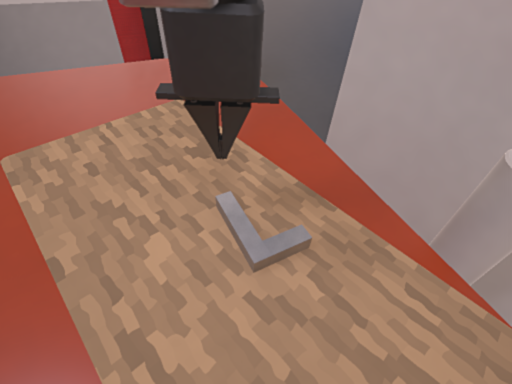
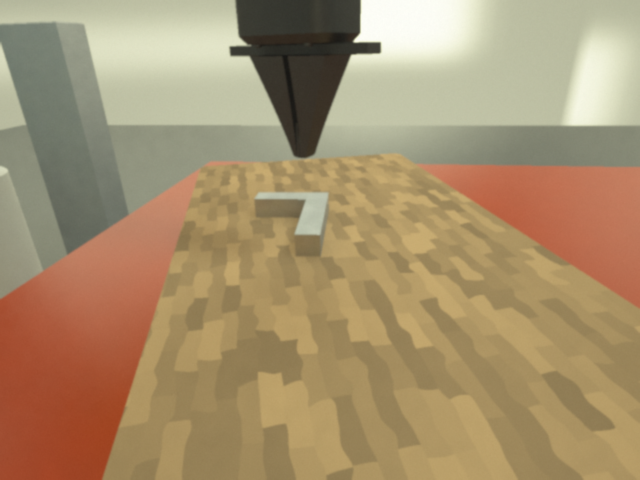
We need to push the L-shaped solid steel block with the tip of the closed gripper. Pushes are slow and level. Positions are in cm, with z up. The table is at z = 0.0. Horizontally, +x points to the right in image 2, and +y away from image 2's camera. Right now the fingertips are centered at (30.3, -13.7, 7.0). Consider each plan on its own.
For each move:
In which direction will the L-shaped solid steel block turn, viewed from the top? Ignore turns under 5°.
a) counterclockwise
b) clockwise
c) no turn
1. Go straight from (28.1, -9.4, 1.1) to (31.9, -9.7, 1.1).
a
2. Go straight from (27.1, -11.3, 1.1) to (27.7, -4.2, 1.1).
b
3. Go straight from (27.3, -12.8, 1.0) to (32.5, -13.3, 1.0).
a
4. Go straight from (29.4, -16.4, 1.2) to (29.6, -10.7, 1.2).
c
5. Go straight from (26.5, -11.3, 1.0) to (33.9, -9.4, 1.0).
a
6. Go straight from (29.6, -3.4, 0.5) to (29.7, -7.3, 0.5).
c
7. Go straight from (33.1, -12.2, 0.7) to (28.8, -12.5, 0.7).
b
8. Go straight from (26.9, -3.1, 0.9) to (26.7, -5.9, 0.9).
a
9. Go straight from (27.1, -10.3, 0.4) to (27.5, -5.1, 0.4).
b
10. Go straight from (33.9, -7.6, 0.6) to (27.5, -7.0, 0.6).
a
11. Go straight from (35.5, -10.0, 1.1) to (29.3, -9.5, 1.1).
b
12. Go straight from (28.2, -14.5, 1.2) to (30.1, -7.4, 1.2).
a
